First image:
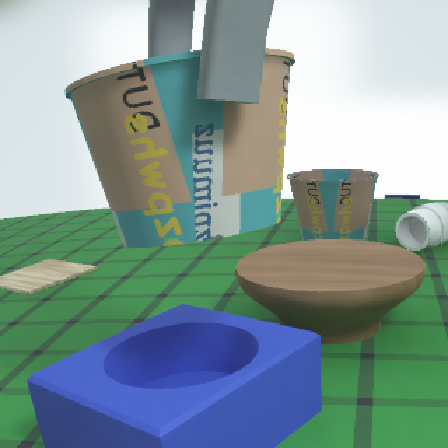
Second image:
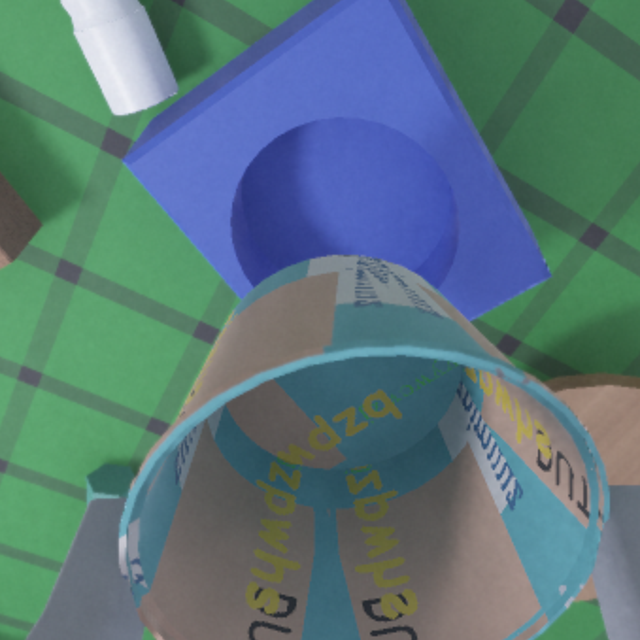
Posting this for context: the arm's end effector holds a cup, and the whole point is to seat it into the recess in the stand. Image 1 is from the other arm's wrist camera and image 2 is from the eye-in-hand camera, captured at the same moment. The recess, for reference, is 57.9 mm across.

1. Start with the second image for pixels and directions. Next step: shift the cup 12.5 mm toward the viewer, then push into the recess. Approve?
No. Tilt the cup's back end 6° to the left and 2° away from the viewer, pivoting on its leading end. Then make that move, and push it straight in.
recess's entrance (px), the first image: [180, 351]
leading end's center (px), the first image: [201, 230]
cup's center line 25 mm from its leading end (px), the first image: [191, 159]
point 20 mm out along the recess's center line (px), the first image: [173, 300]
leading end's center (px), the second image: [342, 372]
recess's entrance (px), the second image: [345, 234]
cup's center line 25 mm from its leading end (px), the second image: [354, 441]
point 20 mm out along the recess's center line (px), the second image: [344, 270]
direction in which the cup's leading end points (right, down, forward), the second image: [-0.14, -0.57, 0.81]
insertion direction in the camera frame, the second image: [-0.03, -0.60, 0.80]
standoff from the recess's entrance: 43.7 mm
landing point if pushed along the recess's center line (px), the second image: [345, 278]
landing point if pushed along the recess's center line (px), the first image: [213, 345]
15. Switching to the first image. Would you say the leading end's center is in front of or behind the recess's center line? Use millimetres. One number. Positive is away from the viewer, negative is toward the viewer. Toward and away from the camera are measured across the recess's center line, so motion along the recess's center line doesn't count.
2.0
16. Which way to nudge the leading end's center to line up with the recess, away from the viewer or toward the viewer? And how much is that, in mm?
2.0 mm toward
